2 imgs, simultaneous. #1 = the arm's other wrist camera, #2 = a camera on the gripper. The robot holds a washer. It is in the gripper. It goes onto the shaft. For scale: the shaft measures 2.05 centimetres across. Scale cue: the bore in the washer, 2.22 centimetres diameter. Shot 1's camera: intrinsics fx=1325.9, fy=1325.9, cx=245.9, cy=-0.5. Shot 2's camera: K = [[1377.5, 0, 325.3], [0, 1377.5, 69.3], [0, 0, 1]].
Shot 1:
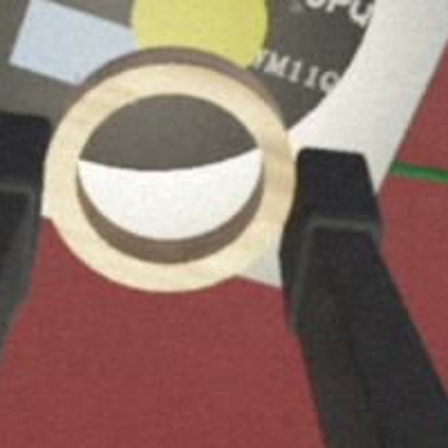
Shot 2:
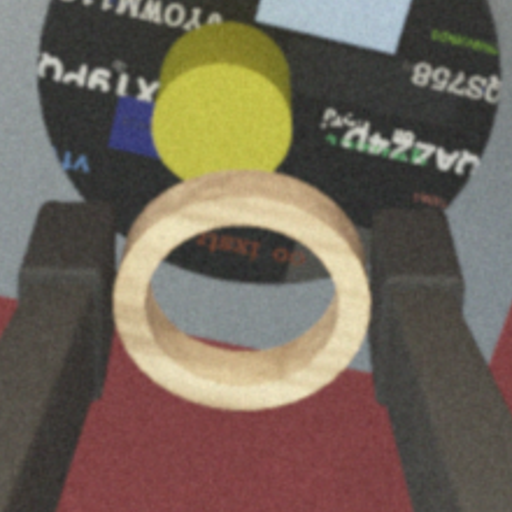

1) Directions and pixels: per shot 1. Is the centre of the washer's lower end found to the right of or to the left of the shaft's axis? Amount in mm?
4 mm left
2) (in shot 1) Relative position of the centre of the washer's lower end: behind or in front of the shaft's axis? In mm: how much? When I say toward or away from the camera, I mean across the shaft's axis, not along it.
1 mm behind
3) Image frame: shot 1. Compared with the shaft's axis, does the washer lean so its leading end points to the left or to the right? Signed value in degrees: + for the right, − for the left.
-1
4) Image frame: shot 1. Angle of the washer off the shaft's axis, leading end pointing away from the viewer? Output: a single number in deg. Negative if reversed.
+2
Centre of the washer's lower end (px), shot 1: x=170, y=157
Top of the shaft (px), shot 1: x=199, y=21
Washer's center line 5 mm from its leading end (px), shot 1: x=170, y=175
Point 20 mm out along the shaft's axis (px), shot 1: x=201, y=75
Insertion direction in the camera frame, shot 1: [-0.05, -0.35, 0.93]
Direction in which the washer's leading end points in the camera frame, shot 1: [-0.07, -0.31, 0.95]
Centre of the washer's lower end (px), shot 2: x=243, y=275
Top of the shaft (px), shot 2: x=221, y=128
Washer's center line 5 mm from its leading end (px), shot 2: x=242, y=300
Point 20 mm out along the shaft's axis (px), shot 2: x=216, y=192
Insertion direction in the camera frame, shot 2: [-0.03, -0.39, 0.92]
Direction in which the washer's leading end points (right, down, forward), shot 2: [-0.02, -0.43, 0.90]
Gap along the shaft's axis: 43 mm
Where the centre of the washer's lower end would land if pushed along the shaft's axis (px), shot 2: x=249, y=121
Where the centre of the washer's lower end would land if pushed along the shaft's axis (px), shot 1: x=171, y=25
